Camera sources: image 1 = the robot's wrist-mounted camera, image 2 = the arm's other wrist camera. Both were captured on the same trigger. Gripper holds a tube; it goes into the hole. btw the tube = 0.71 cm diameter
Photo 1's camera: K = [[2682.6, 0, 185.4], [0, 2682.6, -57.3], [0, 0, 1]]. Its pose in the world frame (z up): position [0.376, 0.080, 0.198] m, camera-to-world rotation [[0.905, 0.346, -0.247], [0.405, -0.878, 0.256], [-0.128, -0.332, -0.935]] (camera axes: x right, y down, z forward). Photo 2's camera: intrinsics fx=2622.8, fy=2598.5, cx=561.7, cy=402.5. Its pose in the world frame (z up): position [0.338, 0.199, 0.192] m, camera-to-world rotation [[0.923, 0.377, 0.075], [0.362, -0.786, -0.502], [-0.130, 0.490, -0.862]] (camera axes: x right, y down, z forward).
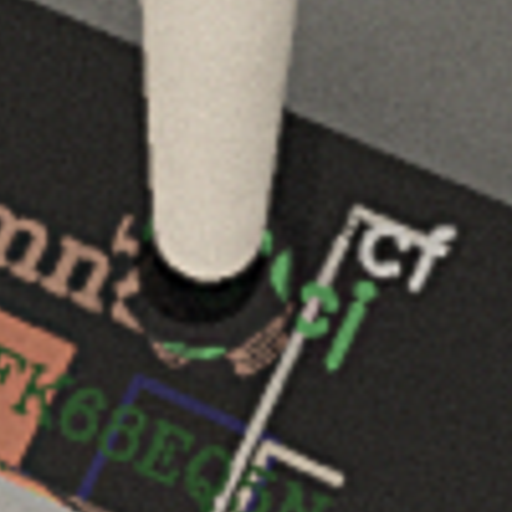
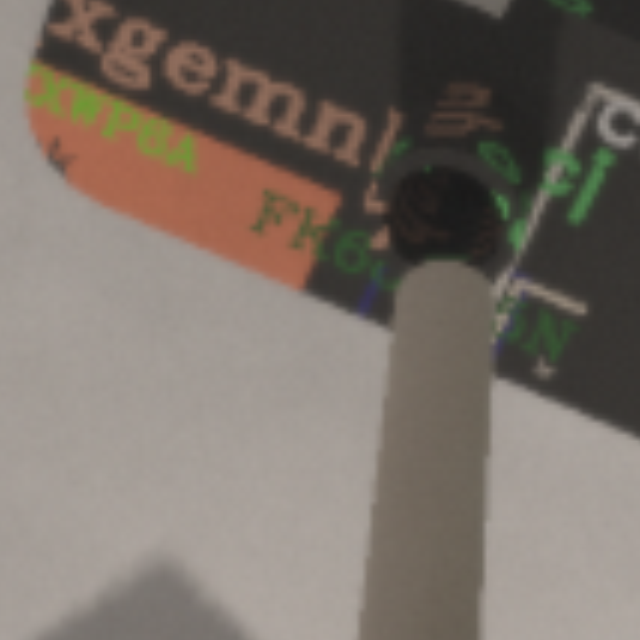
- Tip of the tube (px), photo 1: (209, 224)
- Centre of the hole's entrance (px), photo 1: (199, 260)
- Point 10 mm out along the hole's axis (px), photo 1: (180, 226)
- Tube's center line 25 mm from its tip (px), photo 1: (213, 136)
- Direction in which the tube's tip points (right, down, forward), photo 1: [0.00, 0.30, 0.96]
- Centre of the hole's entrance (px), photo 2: (443, 221)
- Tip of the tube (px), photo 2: (445, 303)
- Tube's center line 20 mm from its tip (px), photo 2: (433, 457)
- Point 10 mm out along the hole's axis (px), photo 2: (420, 281)
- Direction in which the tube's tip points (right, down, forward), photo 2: [0.00, -0.52, 0.85]
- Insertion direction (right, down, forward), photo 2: [0.13, -0.49, 0.86]
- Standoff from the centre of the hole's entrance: 12.4 mm
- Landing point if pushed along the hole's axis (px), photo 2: (473, 228)
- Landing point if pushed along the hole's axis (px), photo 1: (231, 266)
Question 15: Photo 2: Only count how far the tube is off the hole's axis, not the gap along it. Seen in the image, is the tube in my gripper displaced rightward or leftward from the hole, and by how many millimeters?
Rightward, 2.2 mm
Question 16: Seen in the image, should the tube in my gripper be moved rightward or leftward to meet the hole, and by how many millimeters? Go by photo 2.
Leftward, 2.2 mm
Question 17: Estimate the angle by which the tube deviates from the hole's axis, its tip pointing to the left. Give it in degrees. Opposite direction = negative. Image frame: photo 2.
8
